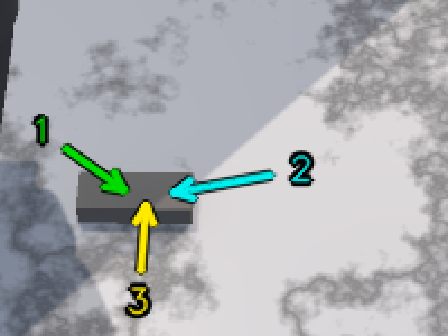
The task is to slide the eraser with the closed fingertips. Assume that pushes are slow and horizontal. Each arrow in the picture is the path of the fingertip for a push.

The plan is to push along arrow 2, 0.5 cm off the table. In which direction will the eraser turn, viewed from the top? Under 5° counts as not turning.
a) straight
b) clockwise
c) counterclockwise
a
